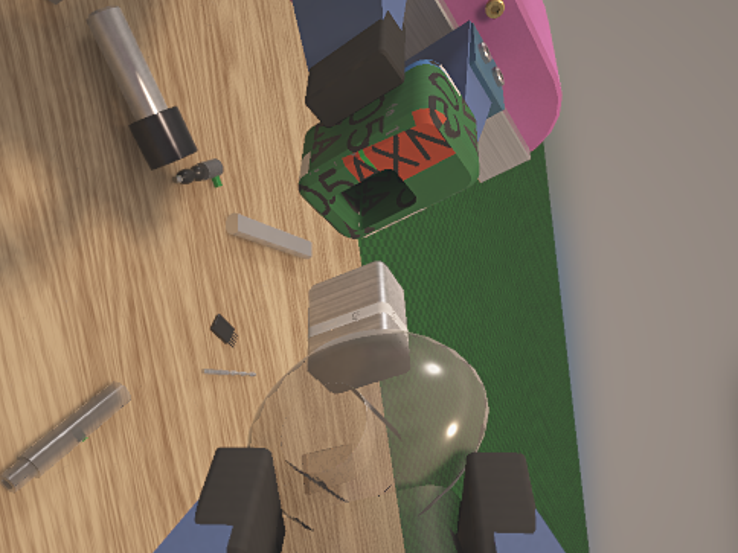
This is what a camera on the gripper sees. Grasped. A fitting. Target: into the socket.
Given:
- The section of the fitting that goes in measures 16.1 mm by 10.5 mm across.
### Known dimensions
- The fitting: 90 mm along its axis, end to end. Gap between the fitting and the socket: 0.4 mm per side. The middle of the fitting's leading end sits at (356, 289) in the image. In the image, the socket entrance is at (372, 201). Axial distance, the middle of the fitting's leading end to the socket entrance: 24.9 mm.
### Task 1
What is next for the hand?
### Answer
Tilt the fitting's back end 4.4° left and 3.6° away from the camera, pivoting on its tip. Twist it 9.0° counterclockwise, as seen from its back end. Shift the fitting 2.2 mm right and 1.4 mm away from the camera. Then guide it straight in.
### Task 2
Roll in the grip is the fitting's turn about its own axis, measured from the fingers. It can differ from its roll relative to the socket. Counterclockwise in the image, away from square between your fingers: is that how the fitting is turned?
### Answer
Yes
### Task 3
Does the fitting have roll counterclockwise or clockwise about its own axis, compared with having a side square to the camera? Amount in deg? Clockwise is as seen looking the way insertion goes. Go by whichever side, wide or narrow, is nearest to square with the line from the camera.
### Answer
counterclockwise, 26.2°
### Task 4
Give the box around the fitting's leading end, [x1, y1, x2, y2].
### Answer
[307, 258, 403, 316]
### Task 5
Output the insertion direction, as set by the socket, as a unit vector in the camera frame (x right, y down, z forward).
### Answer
[0.04, -0.87, 0.50]
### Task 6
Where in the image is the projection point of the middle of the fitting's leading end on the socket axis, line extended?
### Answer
(367, 294)
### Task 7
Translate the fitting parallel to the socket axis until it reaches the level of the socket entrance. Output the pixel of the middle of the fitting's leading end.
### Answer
(362, 195)
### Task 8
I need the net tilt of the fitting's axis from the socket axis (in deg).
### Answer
5.7°
